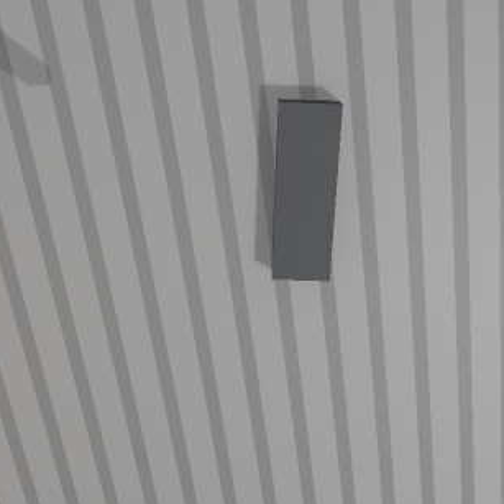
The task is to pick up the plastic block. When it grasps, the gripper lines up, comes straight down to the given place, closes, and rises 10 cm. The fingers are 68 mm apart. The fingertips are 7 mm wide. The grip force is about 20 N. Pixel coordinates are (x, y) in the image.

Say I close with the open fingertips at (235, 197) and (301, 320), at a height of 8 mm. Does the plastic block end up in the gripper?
No.
